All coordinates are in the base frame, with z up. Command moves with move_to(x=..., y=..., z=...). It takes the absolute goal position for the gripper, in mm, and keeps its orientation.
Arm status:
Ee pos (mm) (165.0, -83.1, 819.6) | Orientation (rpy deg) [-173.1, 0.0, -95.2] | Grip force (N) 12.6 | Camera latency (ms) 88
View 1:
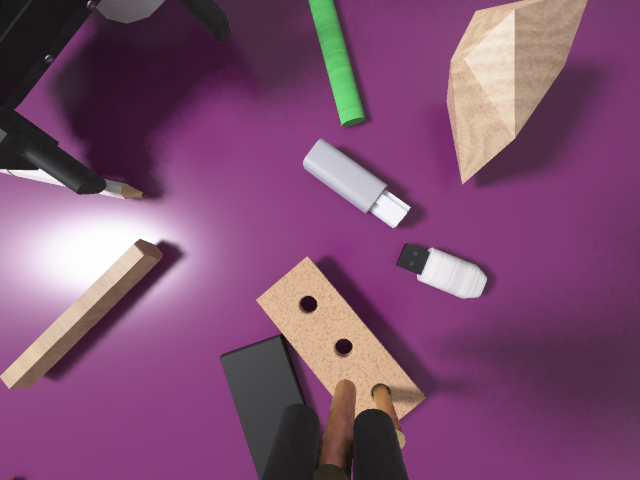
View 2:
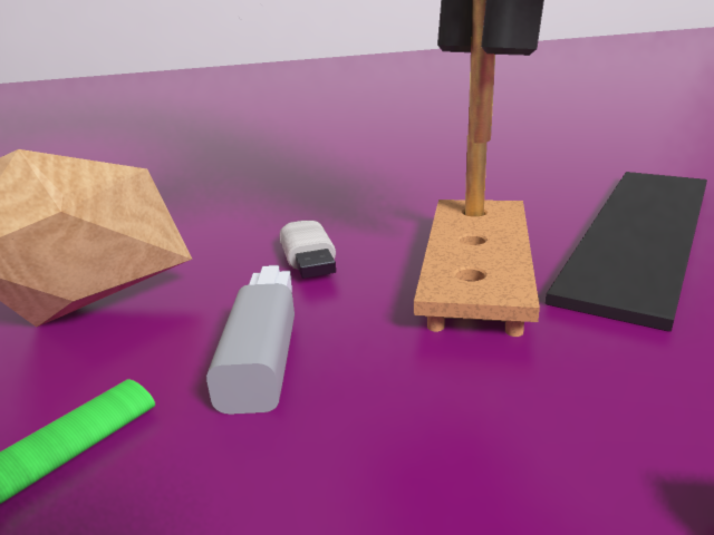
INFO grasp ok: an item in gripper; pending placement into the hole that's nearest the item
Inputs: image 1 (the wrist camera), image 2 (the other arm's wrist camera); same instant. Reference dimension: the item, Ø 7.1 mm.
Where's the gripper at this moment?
(165.0, -83.1, 819.6)
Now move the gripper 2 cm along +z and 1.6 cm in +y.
move_to(x=165.0, y=-67.1, z=839.6)
